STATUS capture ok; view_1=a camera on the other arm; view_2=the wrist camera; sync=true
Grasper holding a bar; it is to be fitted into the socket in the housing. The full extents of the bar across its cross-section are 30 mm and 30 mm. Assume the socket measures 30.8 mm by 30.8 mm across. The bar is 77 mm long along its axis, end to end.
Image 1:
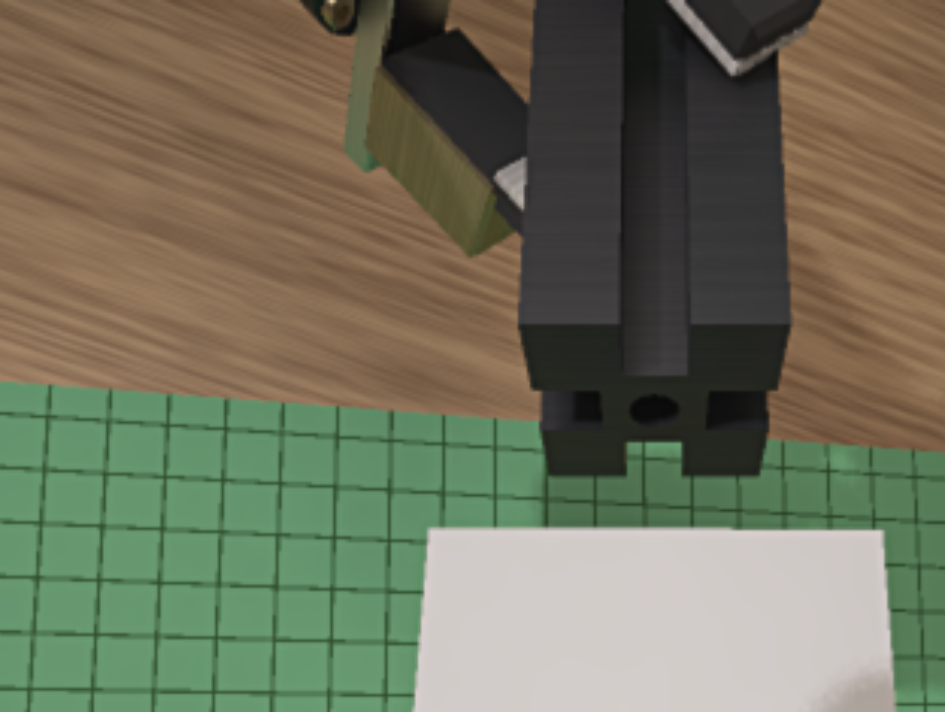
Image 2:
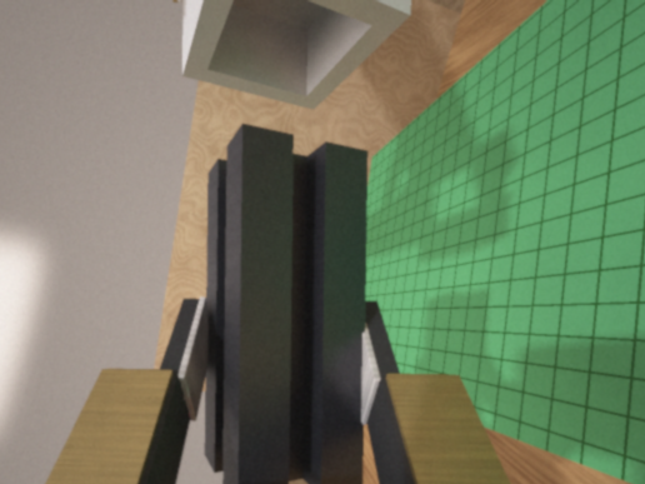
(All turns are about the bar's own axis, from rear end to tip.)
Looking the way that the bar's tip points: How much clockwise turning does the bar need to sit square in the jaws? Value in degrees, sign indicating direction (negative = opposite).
-24

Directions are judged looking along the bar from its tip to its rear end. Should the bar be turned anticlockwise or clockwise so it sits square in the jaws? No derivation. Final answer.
Clockwise

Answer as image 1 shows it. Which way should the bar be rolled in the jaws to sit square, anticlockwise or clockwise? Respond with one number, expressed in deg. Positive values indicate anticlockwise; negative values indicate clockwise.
-24
